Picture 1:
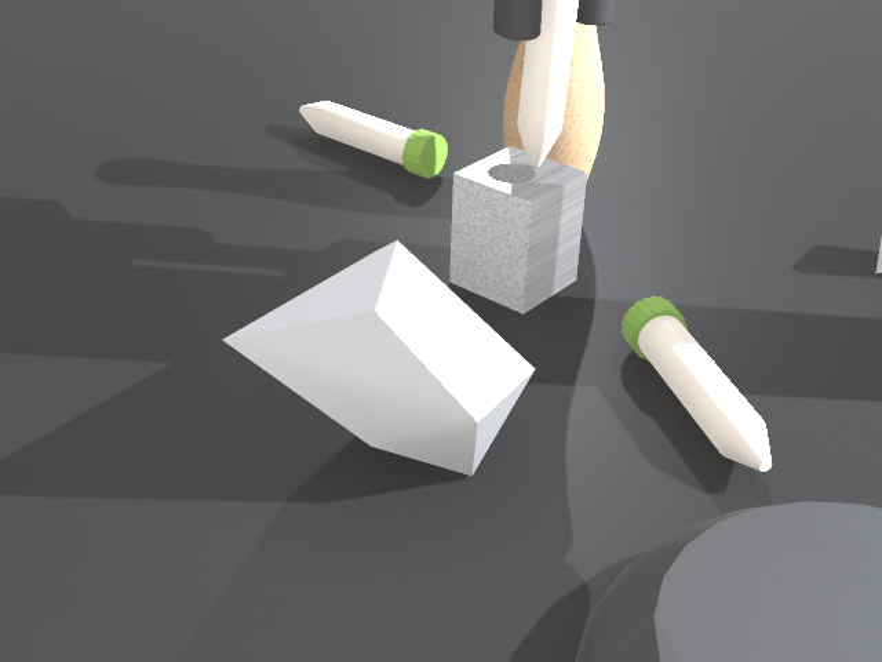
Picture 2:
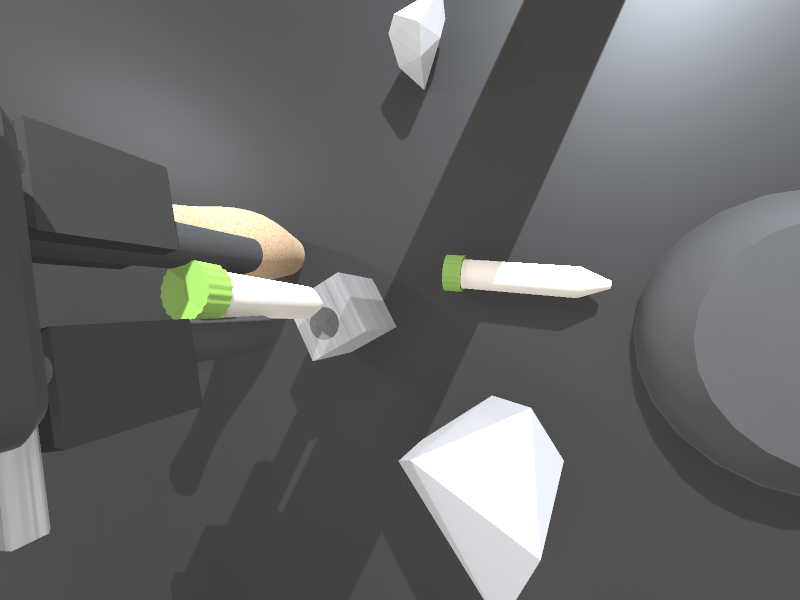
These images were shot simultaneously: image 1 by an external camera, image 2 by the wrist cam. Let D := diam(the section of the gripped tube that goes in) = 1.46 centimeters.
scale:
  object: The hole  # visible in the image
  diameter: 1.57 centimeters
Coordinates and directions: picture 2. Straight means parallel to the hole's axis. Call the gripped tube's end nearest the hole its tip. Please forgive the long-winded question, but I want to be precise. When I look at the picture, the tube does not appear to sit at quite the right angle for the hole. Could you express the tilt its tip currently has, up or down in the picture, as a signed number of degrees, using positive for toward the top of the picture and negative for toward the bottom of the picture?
-2°
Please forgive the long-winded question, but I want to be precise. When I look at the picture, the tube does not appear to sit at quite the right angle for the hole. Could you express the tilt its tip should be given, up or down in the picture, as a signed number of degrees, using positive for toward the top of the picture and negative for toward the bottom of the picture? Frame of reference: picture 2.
+2°
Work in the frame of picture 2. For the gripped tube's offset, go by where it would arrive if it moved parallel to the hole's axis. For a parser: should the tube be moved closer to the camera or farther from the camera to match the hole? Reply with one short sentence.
It should be moved closer to the camera.
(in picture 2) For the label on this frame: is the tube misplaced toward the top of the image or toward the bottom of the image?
Top
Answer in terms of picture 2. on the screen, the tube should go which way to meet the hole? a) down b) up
a
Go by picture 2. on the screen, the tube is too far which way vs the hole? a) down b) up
b
